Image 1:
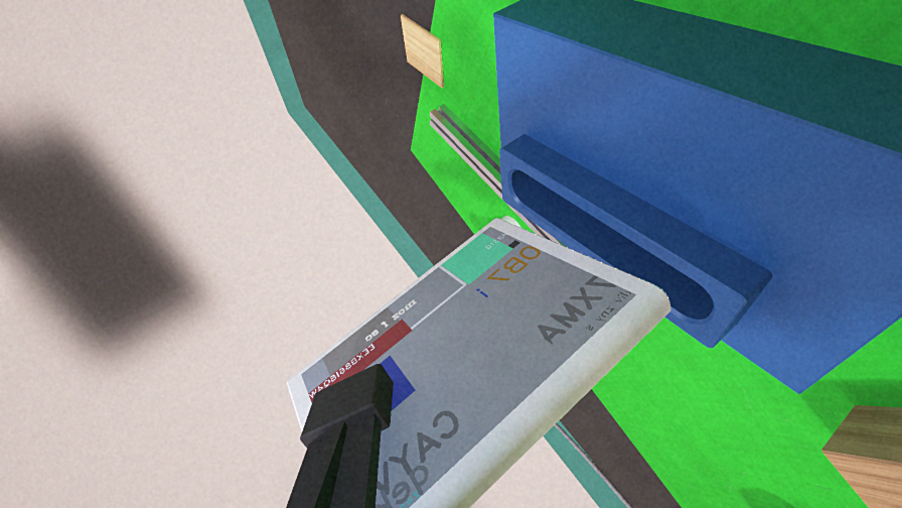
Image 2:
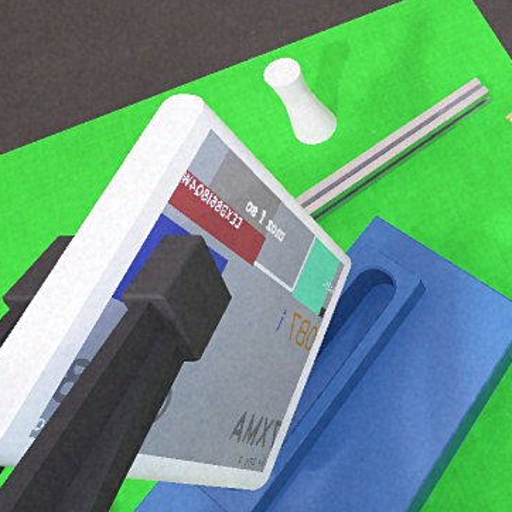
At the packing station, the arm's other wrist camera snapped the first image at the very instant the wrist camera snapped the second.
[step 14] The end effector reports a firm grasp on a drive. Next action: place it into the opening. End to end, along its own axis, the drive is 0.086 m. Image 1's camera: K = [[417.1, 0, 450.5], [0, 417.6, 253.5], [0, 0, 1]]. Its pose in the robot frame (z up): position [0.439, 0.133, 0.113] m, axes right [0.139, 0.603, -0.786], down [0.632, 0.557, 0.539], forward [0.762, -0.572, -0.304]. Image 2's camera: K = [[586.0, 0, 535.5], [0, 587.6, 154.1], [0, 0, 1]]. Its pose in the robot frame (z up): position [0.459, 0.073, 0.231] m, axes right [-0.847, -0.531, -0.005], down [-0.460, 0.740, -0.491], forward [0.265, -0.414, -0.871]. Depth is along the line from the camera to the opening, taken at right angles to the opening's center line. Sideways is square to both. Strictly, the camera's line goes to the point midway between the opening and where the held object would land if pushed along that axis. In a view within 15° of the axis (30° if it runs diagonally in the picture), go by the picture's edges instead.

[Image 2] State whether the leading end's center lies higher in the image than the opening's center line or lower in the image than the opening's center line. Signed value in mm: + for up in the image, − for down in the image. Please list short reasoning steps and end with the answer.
Leading end at [299, 360], opening at [310, 368]
Gap along the axis ≈ 11.0 mm
Pushed straight in, it lands at [312, 367]
Its miss has a component of 1.7 px up in the image
Scale that way ≈ 3.57 px/mm
Offset = 1.7 / 3.57 = 0.5 mm
Final answer: 0.5
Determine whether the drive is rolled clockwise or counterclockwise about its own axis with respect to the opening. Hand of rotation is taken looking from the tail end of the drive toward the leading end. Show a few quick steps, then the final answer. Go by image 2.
Across its leading end, its midline runs from [249, 485] to [341, 257]
Matched to the opening, that would run from [216, 467] to [371, 269]
So it's rolled about 20° counterclockwise
Final answer: Counterclockwise
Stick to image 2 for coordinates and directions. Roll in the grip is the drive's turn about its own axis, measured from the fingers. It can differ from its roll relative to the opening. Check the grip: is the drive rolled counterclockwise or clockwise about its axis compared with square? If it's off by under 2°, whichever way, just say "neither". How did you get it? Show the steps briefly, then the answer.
Across its leading end, its midline runs from [249, 485] to [341, 257]
Square in the fingers, that would run from [274, 488] to [320, 256]
So it's rolled about 12° clockwise
Final answer: Clockwise
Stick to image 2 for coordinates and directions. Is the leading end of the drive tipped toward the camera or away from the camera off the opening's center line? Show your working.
If it were straight, the drive would be seen about 23° from end-on
It's seen about 29° from end-on
Its tail end leans 29 - 23 = 6° away from the camera, so its leading end points toward the camera
Final answer: Toward
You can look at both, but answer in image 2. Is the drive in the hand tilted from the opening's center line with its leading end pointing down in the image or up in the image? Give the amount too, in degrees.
Down, 1°
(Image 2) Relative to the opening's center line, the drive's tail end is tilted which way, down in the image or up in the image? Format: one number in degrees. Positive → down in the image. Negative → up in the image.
-1
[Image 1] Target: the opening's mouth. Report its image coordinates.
[592, 237]
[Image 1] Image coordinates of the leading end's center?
[565, 255]
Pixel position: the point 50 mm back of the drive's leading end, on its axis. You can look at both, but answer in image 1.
[432, 368]
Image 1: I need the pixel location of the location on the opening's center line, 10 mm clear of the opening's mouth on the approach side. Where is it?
[569, 255]
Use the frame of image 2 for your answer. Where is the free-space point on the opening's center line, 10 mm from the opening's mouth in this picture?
[298, 362]
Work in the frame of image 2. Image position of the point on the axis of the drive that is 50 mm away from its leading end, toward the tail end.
[205, 309]
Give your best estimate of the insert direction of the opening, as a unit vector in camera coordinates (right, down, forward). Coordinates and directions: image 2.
[0.01, 0.49, 0.87]
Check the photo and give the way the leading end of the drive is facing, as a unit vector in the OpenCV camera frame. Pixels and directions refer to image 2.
[0.09, 0.53, 0.84]
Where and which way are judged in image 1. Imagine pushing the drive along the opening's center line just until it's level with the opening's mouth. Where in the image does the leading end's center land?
[591, 235]
